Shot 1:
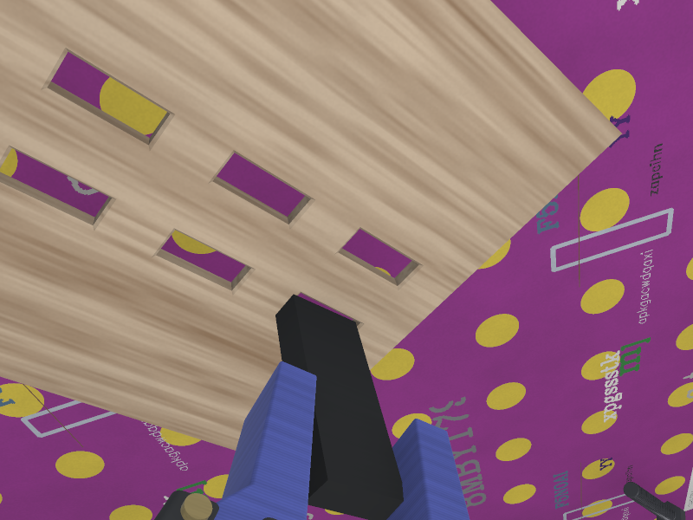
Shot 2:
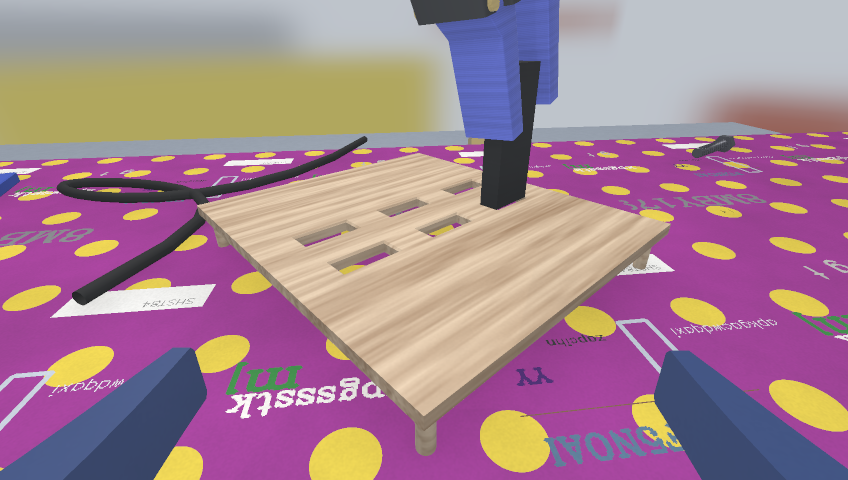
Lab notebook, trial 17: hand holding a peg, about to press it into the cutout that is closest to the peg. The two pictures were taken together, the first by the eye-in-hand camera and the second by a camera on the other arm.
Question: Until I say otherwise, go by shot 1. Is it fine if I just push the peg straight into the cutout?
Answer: Not yet. Roll the peg 2 deg clockwise, as seen from its back end. Shift the peg 1.5 mm right and 1.3 mm to the far side. Then slide it straight in.
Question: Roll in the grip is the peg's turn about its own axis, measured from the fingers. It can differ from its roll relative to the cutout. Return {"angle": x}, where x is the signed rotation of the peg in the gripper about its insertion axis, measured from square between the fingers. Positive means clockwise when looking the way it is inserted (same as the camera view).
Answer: {"angle": 9}
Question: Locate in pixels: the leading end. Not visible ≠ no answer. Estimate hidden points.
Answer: (316, 318)
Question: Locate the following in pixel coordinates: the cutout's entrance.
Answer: (321, 320)
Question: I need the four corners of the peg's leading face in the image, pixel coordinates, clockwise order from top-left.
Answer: (293, 293), (355, 321), (337, 341), (275, 315)
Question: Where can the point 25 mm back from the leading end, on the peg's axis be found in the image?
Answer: (331, 385)
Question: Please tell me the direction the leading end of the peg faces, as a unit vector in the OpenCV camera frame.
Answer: [-0.19, -0.61, 0.77]
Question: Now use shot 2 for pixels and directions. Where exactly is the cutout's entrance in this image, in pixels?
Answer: (505, 199)
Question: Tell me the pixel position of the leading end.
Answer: (503, 200)
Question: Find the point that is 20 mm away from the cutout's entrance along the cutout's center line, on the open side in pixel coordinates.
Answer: (509, 156)
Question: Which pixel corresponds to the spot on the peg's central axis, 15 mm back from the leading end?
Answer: (505, 168)
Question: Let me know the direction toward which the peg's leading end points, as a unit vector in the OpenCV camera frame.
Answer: [0.00, 0.89, 0.45]
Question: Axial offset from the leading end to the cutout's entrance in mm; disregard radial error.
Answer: 0.2 mm
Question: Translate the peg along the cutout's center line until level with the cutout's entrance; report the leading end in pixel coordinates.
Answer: (503, 201)
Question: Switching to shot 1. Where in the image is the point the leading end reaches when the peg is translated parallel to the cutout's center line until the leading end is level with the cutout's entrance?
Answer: (316, 318)
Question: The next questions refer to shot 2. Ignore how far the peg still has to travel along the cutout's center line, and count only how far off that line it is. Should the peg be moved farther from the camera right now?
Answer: Yes
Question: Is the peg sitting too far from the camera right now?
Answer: No
